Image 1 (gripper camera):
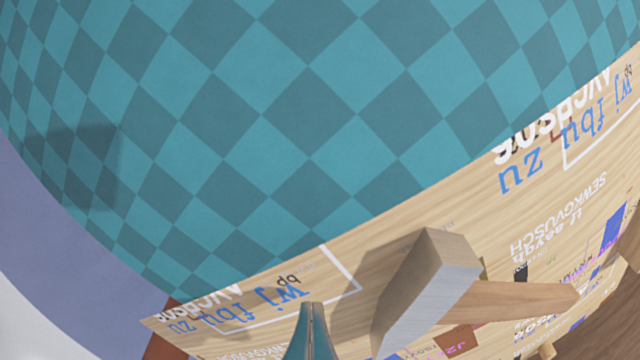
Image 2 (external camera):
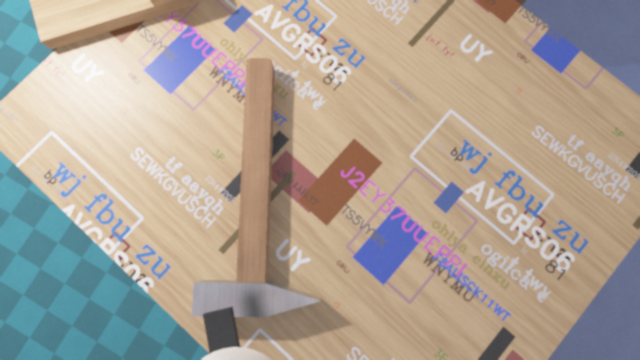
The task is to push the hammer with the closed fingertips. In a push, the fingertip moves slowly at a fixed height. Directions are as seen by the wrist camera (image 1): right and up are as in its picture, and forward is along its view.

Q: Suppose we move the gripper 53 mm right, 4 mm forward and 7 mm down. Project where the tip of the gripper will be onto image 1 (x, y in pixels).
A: (418, 307)

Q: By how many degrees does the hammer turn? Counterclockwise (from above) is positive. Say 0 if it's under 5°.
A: 0
